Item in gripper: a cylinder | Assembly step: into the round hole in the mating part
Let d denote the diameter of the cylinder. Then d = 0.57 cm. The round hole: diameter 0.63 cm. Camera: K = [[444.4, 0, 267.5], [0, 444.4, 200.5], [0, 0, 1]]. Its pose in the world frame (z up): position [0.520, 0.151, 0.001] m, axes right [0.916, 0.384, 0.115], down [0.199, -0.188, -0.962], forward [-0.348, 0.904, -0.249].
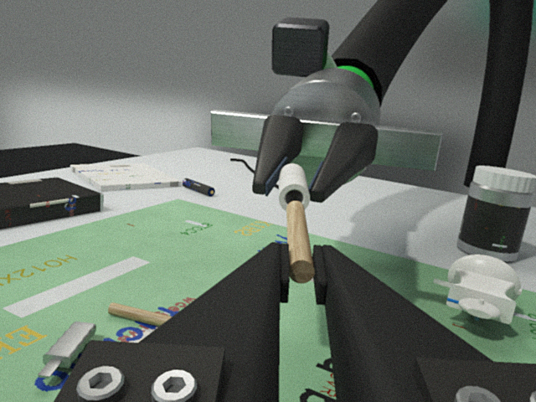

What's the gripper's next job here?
It's lined up and straight, so slide it straight in.
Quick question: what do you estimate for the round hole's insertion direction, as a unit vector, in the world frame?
[-0.36, 0.93, 0.05]
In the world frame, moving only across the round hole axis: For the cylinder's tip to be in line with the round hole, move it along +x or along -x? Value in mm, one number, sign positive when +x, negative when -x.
0.0
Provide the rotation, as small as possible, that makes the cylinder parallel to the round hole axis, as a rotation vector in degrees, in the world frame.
[0, 0, 0]
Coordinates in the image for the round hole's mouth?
(294, 198)
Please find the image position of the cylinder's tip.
(295, 209)
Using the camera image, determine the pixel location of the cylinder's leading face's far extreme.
(296, 218)
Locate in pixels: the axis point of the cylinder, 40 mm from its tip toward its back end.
(300, 263)
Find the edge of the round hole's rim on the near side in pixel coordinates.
(293, 190)
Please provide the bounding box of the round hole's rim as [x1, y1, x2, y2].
[285, 190, 303, 207]
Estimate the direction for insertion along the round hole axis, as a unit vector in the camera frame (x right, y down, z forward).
[0.03, -0.29, 0.96]
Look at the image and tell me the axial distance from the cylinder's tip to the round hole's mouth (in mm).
11.6 mm
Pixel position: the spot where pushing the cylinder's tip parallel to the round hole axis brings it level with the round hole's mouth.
(294, 198)
